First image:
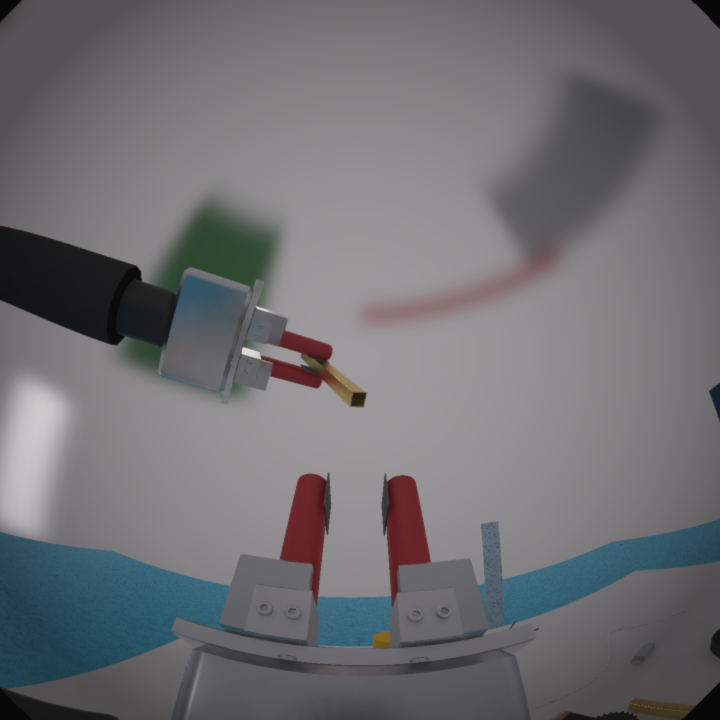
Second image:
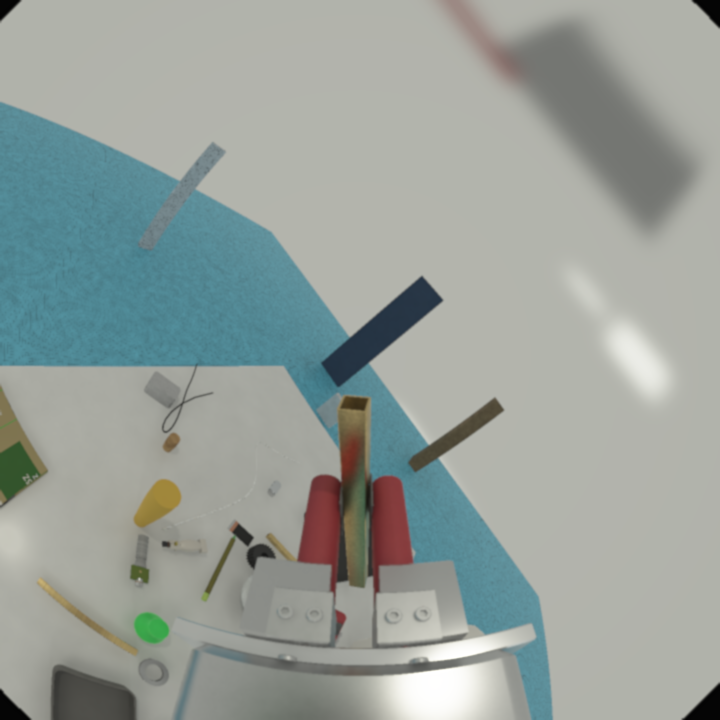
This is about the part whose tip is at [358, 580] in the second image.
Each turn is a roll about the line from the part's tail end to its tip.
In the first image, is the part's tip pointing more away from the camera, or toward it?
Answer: Toward

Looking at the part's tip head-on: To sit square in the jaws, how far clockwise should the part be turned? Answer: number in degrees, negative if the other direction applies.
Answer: 10

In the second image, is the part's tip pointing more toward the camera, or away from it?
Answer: Away

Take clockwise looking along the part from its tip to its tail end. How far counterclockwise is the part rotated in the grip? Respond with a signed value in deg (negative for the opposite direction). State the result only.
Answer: 10

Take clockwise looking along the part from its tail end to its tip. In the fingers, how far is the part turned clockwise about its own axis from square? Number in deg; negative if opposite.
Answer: 10
